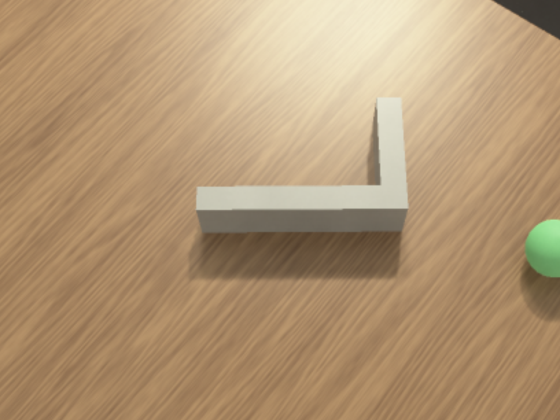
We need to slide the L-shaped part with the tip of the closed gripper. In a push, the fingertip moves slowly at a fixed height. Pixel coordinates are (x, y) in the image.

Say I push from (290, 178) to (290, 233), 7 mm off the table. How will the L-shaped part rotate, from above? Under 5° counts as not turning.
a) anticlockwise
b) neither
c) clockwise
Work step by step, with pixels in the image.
In the image, it goes mostly down.
The center of mass is at (331, 190). Projected to the push's height, it's at (330, 196).
The push's line passes left of the center of mass.
Pushing down, left of the center of mass, turns it counterclockwise.
Answer: a
